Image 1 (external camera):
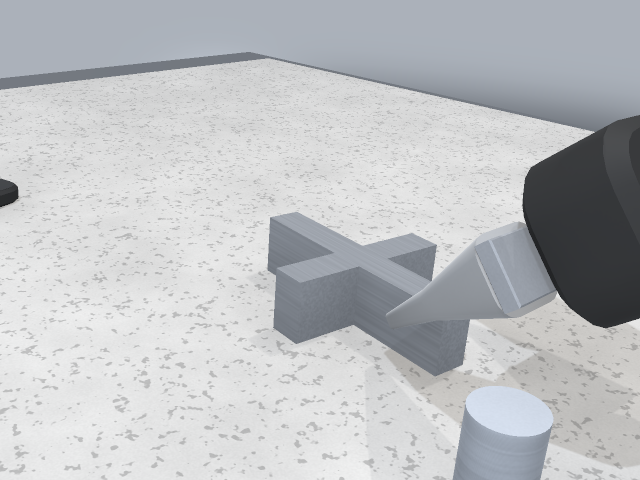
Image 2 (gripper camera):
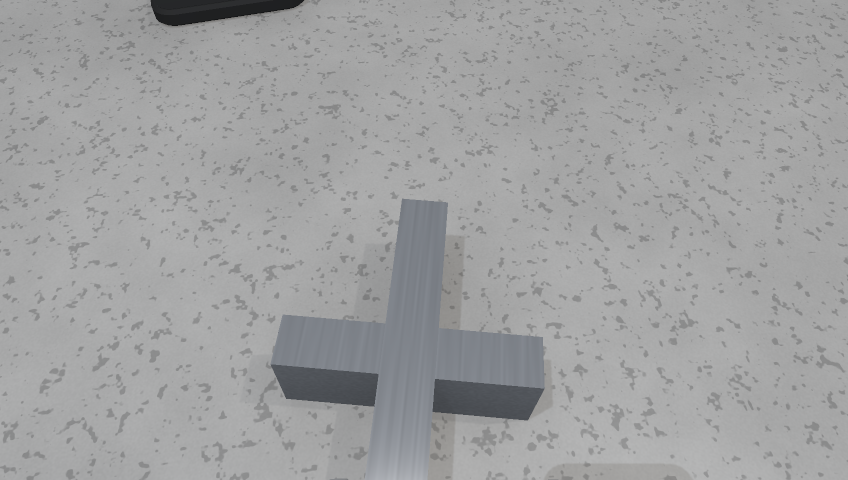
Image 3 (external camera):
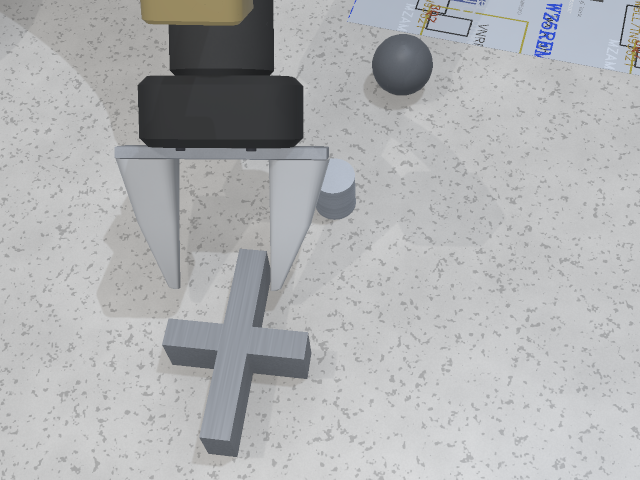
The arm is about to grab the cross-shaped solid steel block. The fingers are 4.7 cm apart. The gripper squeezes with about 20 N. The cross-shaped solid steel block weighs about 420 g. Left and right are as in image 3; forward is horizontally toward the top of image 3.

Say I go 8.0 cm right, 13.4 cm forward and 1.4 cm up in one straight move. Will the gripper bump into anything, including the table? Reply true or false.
true
